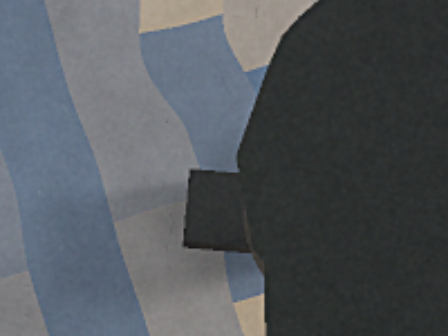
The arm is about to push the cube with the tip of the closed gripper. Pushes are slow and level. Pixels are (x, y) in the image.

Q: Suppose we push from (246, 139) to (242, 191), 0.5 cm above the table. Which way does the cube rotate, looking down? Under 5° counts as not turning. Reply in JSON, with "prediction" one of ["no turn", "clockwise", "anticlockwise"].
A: {"prediction": "clockwise"}
